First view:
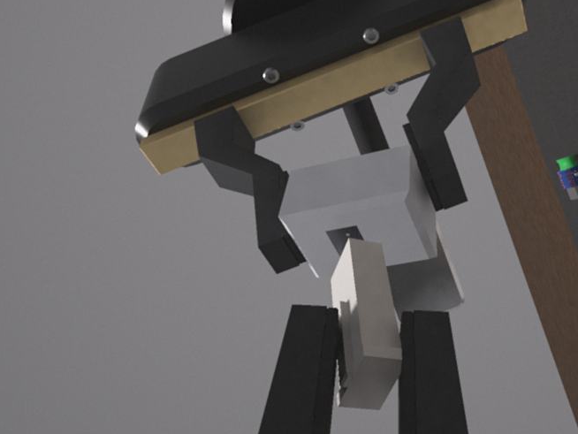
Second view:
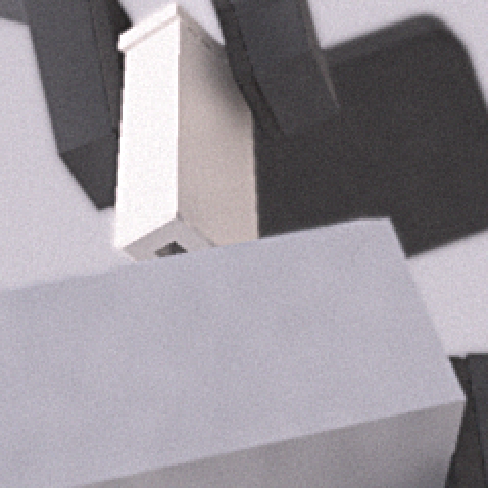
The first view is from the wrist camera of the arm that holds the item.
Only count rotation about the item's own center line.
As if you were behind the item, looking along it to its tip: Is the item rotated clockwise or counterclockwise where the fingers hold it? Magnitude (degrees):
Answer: Clockwise, 18°
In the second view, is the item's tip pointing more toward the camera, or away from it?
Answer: Toward
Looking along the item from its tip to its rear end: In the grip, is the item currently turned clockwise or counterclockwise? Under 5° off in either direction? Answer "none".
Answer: Counterclockwise
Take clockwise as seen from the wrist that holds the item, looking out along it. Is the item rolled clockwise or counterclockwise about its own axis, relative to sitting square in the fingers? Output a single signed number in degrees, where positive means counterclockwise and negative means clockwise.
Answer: -18
